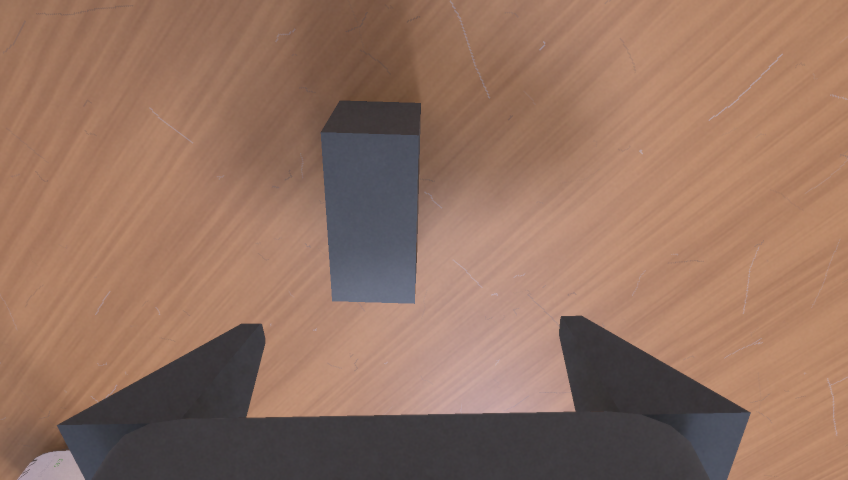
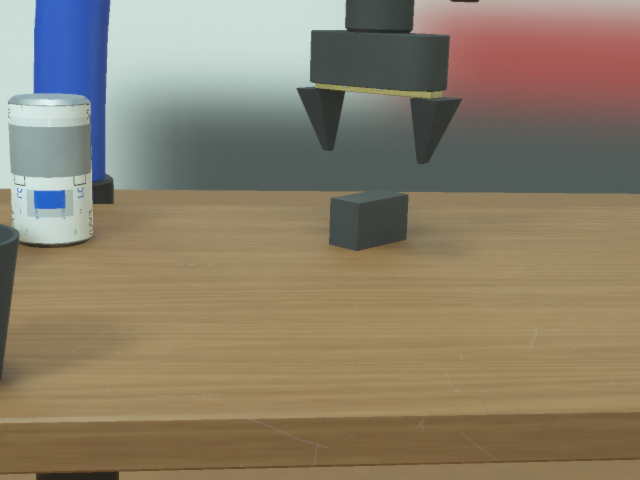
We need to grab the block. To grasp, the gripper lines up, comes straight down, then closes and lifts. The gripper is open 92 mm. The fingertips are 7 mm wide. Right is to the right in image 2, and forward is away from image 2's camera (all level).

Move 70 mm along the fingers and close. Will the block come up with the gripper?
Yes.
